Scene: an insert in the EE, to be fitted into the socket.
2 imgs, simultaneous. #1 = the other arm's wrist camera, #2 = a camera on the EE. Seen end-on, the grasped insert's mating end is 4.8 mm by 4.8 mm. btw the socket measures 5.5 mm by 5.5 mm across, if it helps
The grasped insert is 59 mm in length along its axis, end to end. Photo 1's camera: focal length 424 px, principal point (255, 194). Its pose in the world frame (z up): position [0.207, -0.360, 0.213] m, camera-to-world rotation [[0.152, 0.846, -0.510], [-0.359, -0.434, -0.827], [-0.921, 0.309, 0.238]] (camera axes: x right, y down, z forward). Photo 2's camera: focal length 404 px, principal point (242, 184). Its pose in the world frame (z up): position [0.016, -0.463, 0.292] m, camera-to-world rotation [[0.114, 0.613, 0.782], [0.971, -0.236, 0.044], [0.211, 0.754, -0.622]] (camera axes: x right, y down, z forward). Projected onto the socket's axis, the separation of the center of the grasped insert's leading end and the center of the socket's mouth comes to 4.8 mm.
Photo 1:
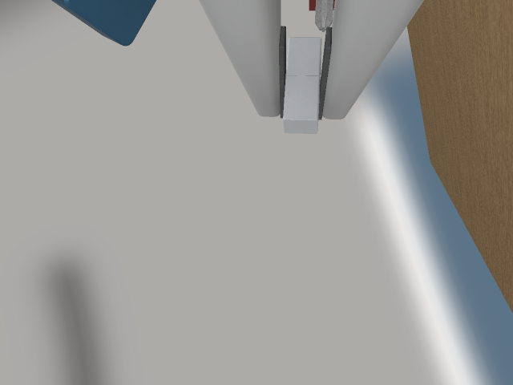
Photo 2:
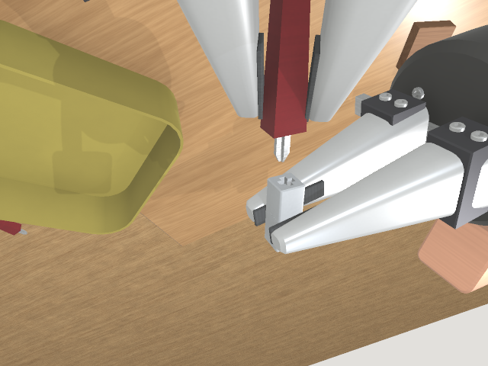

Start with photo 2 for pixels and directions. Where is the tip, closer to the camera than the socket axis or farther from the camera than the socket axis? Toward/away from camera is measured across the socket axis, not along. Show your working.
Photo 2: tip at (281, 160), socket at (286, 181)
Photo 1: tip at (323, 29), socket at (304, 46)
Let g be the gap along the axis, d the offset away from photo 2's camera, and s the offset to the right in photo 2
s ≈ -2.0 mm
In photo 2 it looks 6.4 mm out along the axis: 0.86 g + 0.52 d = 6.4
In photo 1 it looks 4.8 mm across the axis (right is positive): 0.83 d - 0.56 s = 4.8
Solving: g = 4.8 mm, d = 4.4 mm
Answer: farther

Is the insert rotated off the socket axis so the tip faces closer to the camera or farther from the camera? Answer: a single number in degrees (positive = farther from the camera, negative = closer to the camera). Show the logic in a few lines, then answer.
If it were straight, the insert would be seen about 62° from end-on
It's seen about 61° from end-on
Its back end leans 62 - 61 = 1° closer to the camera, so its tip points farther from the camera
Answer: 1

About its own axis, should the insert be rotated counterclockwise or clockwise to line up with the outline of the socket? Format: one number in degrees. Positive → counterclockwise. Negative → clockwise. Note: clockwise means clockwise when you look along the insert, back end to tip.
1

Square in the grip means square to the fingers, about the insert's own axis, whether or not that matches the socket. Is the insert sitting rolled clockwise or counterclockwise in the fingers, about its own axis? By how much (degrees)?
counterclockwise, 31°

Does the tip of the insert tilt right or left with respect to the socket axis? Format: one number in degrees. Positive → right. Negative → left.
1

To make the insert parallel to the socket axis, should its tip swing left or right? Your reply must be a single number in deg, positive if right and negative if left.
-1
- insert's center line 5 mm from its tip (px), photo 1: (324, 14)
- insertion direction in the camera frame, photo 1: [-0.08, 0.97, -0.25]
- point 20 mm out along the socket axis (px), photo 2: (290, 121)
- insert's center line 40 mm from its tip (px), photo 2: (288, 26)
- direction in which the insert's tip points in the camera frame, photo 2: [0.00, 0.85, 0.53]
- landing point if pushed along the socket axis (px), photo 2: (280, 173)
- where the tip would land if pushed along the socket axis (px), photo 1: (322, 44)
